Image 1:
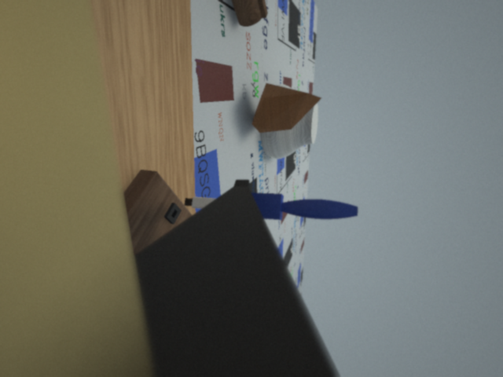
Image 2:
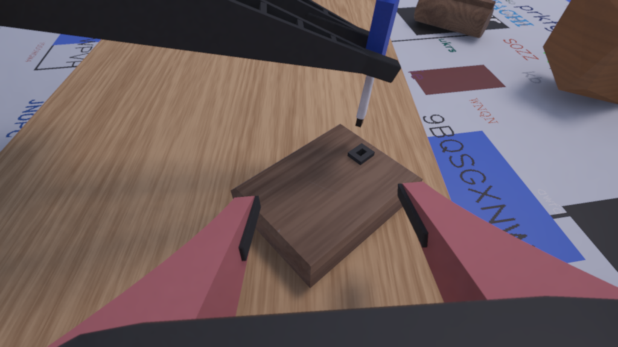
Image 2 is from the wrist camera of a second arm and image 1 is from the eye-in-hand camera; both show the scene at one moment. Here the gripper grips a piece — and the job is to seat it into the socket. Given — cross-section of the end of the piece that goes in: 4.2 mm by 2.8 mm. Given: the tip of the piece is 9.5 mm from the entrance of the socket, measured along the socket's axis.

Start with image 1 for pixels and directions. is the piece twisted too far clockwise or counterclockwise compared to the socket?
counterclockwise

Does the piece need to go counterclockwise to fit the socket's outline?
No

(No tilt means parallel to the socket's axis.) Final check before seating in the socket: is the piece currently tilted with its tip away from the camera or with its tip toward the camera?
It is tilted with its tip 3° toward the camera.

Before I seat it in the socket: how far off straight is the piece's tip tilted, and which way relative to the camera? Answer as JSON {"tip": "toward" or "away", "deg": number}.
{"tip": "toward", "deg": 3}

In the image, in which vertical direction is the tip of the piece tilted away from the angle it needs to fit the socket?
Down

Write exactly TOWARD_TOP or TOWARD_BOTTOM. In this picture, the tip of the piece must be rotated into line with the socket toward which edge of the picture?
TOWARD_TOP

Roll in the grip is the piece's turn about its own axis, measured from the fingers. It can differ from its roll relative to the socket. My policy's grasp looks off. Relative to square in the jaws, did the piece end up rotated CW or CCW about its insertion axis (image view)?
CW

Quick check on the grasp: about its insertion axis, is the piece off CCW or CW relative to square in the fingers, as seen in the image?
CW

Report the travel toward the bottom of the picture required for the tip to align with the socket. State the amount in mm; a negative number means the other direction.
7.8

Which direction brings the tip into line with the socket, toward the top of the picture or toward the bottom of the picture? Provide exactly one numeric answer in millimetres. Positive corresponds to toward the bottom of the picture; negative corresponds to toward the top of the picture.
7.8

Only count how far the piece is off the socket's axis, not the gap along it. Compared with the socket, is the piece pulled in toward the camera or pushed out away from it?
Pulled in

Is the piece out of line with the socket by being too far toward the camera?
Yes
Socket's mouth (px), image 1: (174, 213)
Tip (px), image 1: (185, 202)
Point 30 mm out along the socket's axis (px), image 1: (218, 221)
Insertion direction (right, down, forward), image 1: [-0.92, -0.11, 0.37]
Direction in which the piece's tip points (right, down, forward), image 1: [-0.95, -0.03, 0.31]
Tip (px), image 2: (359, 124)
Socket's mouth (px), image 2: (361, 152)
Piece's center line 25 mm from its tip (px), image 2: (370, 75)
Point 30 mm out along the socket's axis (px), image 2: (370, 99)
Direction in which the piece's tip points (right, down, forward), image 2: [-0.08, 0.71, 0.70]
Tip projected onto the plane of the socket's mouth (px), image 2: (356, 139)
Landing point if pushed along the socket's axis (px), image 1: (172, 199)
